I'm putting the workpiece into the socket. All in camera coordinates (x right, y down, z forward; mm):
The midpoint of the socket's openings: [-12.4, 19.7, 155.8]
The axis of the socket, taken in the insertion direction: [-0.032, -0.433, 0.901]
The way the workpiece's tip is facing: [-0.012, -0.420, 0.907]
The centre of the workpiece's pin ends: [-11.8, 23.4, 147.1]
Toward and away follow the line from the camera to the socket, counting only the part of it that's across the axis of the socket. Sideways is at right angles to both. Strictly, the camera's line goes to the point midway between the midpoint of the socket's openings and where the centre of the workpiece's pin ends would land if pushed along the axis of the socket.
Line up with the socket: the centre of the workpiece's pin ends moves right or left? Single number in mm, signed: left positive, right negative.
0.3

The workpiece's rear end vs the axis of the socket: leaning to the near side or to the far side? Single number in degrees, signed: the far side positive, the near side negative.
-1

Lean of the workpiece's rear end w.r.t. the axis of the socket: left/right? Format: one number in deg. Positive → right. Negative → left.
-1

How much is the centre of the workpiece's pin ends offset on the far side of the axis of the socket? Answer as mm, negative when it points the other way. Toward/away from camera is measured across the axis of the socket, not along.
-0.5
